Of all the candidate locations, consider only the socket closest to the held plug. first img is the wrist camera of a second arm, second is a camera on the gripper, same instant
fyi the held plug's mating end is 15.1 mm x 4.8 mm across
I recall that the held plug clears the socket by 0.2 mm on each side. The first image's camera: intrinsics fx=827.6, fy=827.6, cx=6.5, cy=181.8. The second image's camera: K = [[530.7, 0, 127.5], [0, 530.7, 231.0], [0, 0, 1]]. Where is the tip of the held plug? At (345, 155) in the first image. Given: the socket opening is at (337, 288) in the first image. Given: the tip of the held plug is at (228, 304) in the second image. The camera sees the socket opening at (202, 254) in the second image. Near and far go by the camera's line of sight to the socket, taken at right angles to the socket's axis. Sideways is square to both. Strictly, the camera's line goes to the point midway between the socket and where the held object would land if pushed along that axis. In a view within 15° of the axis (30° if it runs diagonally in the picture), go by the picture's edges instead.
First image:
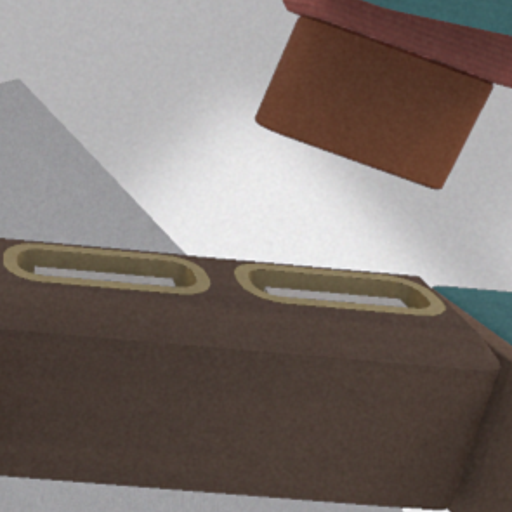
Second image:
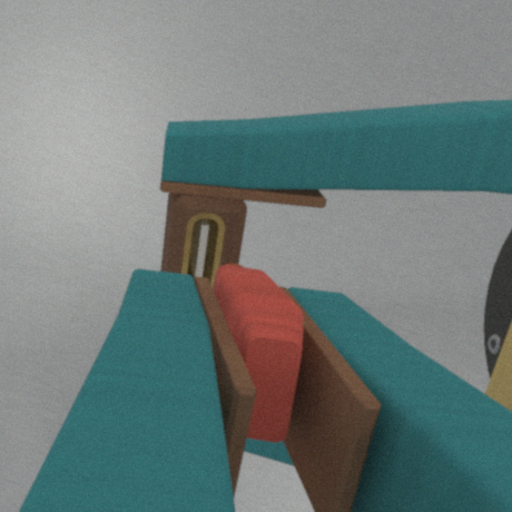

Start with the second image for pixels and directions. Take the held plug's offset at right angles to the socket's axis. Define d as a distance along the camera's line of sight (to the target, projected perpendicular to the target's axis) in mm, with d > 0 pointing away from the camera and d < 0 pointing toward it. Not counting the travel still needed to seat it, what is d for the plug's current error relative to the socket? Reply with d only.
5

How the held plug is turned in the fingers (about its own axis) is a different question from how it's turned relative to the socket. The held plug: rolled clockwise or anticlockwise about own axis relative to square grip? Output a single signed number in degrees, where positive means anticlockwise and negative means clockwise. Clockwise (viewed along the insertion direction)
-1

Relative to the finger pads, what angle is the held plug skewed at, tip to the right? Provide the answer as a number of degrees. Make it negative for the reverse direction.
5

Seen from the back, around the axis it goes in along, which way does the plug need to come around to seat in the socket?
Counterclockwise

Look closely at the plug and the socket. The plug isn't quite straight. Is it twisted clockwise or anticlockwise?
clockwise

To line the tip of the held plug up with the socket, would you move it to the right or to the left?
left

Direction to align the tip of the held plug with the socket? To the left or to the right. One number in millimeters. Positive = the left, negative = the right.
2

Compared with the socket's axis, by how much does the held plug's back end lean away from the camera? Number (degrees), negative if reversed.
-14

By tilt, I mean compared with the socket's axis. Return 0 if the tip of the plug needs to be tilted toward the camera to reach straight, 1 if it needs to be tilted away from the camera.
0
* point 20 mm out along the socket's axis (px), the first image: (397, 62)
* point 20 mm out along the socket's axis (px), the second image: (217, 302)
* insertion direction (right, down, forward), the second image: [0.01, -0.35, 0.94]
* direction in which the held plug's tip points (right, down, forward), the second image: [0.07, -0.12, 0.99]
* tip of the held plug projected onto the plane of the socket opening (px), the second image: (217, 273)
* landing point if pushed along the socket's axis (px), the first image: (307, 304)

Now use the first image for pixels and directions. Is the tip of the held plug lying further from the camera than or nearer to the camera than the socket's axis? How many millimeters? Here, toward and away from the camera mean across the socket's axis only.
nearer, 5 mm

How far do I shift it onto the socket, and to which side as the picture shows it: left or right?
2 mm to the right
